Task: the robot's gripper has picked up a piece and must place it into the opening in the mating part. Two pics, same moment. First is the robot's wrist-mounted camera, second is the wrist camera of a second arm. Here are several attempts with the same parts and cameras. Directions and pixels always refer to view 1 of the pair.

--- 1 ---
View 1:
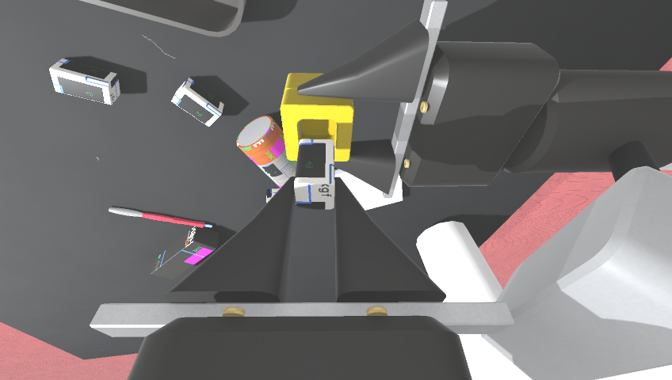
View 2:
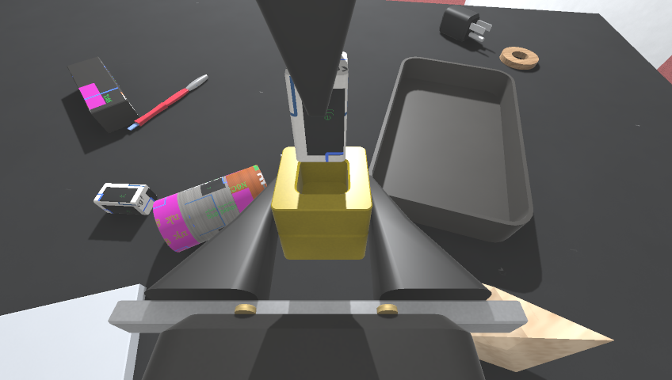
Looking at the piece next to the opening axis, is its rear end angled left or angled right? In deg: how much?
0°

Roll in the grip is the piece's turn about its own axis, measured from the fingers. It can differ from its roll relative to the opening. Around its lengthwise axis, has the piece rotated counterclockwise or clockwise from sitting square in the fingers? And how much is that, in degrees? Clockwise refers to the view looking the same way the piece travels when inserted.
0°

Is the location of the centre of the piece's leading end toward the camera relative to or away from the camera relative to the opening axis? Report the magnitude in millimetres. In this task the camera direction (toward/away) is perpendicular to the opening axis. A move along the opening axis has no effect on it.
0.0 mm

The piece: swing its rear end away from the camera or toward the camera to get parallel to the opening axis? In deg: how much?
0°

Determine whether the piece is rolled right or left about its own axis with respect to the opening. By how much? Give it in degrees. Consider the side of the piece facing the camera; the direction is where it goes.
0°
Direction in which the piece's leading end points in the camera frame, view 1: [-0.02, -0.74, 0.67]

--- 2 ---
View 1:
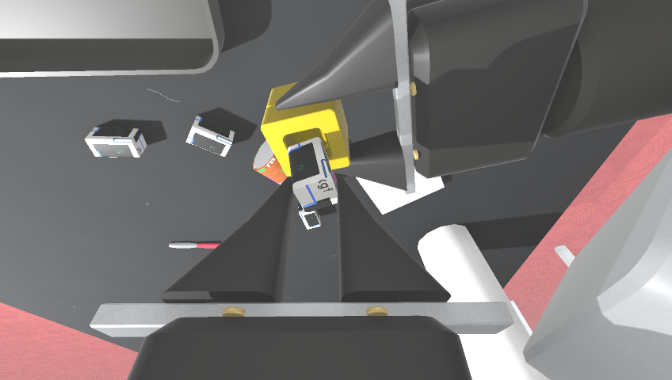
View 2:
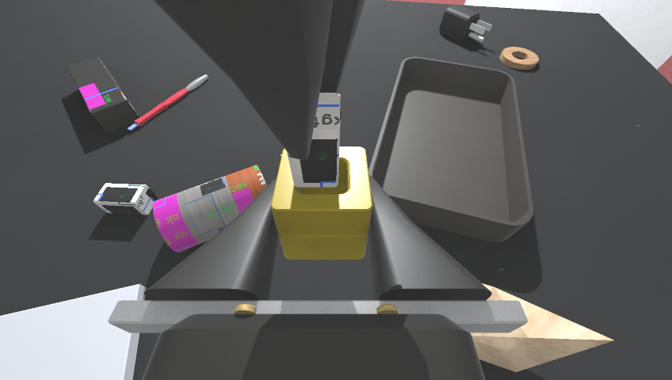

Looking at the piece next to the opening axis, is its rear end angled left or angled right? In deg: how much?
Right, 10°

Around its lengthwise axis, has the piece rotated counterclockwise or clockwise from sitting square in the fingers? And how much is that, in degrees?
Counterclockwise, 17°

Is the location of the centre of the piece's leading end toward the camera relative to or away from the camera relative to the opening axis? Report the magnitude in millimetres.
Away, 2.2 mm

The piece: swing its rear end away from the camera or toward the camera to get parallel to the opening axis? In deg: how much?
Away, 5°

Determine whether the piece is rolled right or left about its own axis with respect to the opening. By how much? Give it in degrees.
Left, 1°
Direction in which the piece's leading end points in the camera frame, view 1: [-0.20, -0.69, 0.69]
